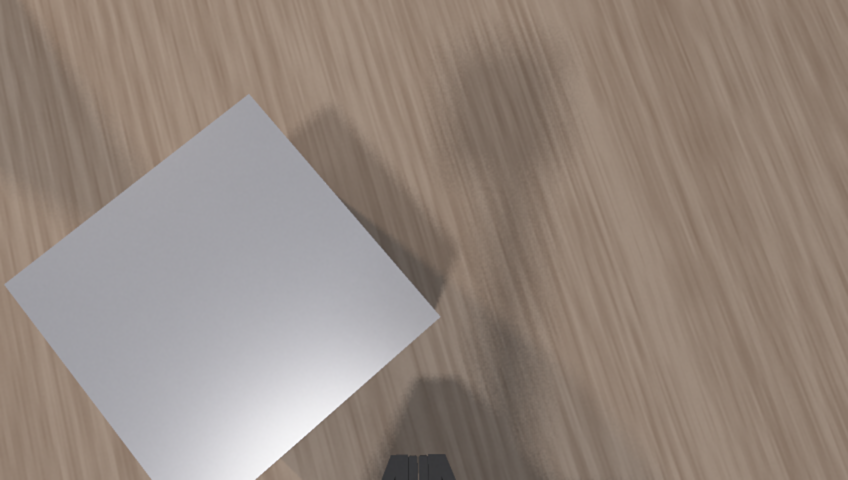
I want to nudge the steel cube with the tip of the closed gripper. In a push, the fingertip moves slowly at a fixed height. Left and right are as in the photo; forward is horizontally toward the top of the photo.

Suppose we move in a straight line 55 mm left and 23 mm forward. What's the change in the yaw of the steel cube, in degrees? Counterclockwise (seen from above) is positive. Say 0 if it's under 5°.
-41
